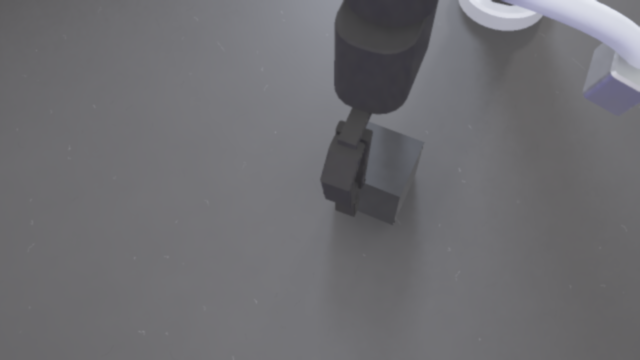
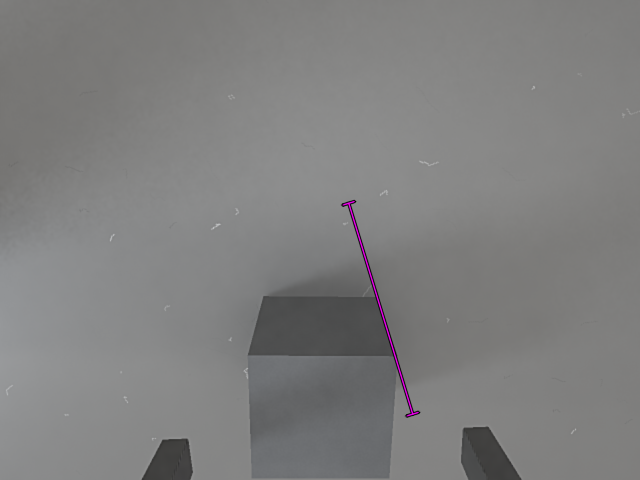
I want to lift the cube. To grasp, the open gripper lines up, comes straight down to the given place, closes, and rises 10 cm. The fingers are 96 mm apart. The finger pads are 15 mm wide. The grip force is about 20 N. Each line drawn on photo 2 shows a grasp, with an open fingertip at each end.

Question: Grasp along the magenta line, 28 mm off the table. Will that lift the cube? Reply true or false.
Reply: false
